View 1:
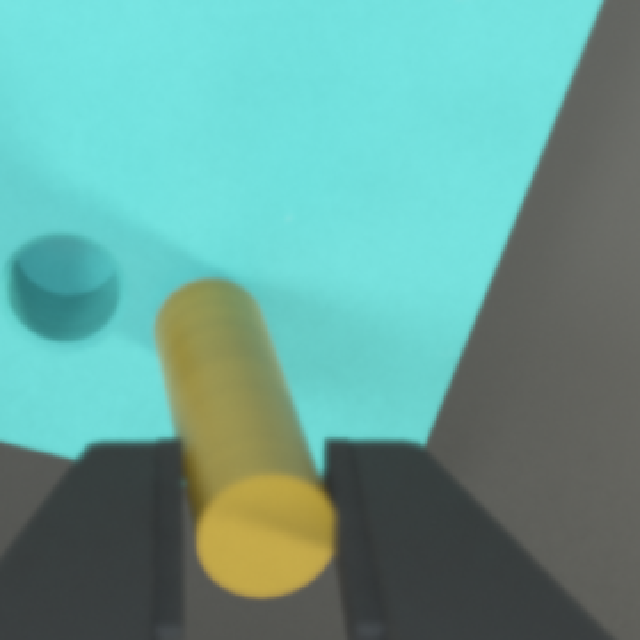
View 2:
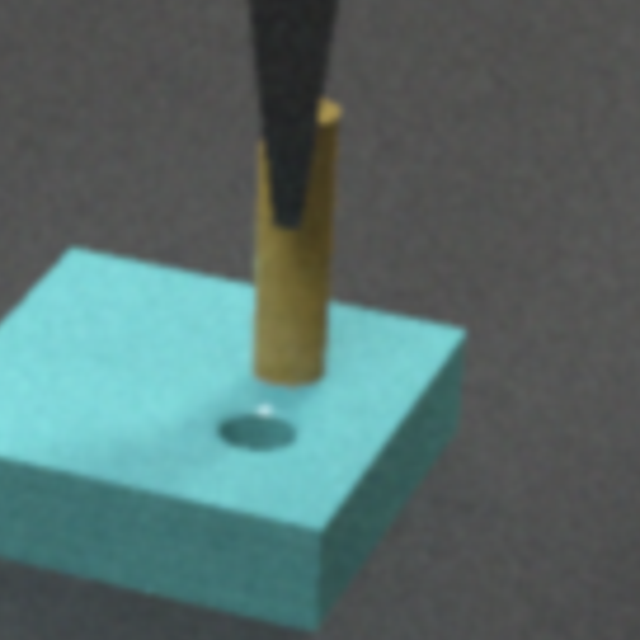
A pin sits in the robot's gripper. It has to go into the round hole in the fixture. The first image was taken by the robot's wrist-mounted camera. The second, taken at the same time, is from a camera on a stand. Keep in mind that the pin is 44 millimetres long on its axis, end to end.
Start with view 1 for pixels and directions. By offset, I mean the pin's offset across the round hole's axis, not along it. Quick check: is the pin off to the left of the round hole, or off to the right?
It's off to the right.
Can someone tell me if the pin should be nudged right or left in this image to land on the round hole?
It should be nudged left.
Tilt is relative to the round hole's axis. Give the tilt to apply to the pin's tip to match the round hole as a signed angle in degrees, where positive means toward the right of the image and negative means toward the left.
+4°
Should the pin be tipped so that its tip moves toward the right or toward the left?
Its tip should move toward the right.
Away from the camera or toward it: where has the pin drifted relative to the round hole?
Away from it
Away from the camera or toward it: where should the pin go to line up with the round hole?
Toward it
